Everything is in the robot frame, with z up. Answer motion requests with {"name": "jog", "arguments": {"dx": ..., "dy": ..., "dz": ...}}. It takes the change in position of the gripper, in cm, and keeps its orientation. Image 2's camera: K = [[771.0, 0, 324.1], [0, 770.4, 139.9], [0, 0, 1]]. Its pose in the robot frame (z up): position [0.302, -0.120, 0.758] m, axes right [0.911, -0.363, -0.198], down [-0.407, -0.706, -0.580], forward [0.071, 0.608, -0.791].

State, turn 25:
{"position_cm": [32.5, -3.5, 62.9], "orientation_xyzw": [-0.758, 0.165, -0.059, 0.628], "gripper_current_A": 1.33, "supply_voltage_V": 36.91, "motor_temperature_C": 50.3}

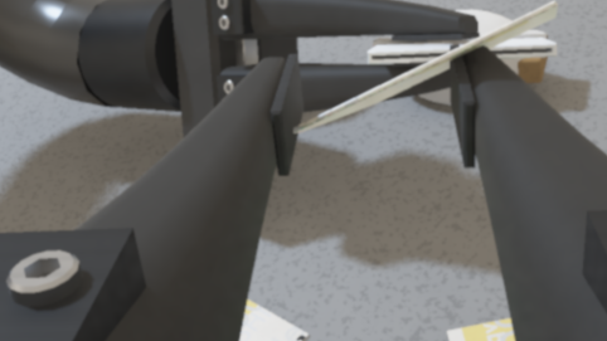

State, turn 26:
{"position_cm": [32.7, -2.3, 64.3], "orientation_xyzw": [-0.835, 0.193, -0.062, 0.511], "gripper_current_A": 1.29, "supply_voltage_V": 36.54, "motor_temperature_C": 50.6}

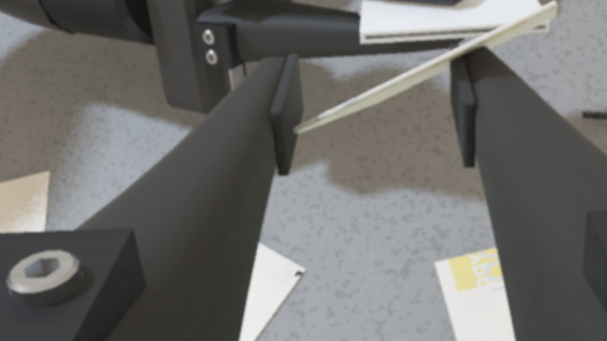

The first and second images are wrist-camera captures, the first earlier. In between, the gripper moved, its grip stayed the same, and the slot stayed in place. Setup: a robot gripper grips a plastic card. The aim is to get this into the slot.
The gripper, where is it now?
[32.7, -2.3, 64.3]
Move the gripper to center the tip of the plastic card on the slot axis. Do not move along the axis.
{"name": "jog", "arguments": {"dx": 0.0, "dy": 0.0, "dz": 0.0}}
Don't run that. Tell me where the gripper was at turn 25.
[32.5, -3.5, 62.9]
